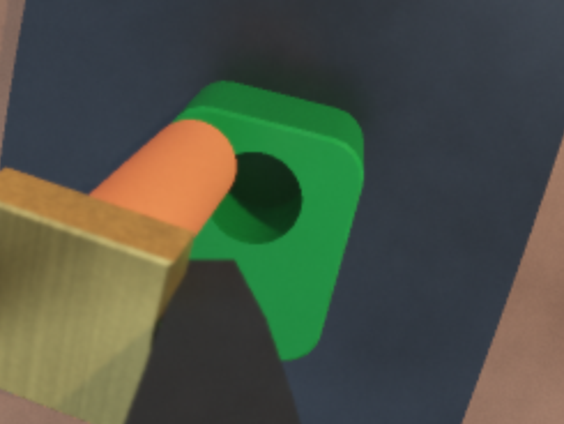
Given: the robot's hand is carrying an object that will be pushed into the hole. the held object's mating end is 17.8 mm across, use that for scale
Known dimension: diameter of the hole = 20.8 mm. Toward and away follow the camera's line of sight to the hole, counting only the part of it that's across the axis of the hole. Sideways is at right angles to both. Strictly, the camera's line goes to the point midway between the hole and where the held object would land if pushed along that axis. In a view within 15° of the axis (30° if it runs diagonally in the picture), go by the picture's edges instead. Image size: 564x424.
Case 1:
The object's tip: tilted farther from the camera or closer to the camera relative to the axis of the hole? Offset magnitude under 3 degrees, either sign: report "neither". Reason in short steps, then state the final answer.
If it were straight, the object would be seen about 19° from end-on
It's seen about 24° from end-on
Its back end leans 24 - 19 = 5° farther from the camera, so its tip points closer to the camera
So: closer
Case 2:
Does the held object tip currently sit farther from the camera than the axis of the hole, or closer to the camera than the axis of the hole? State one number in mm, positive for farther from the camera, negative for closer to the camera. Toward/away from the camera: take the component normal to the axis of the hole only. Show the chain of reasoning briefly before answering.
Tip at (192, 163), hole at (253, 198)
Gap along the axis ≈ 12.9 mm
Pushed straight in, it lands at (203, 147)
Its miss has a component of 23.0 px closer to the camera
Scale that way ≈ 4.5 px/mm
Offset = 23.0 / 4.5 = 5.1 mm
So: -5.1
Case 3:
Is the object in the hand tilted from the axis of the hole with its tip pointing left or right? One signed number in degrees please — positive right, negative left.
4
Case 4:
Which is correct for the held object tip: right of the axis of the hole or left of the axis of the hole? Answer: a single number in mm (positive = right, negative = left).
-14.5
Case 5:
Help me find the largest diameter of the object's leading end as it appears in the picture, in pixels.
90 px
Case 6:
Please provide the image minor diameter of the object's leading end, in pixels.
82 px
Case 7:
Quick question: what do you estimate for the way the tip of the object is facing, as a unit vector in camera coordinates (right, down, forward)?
[0.10, -0.37, 0.92]
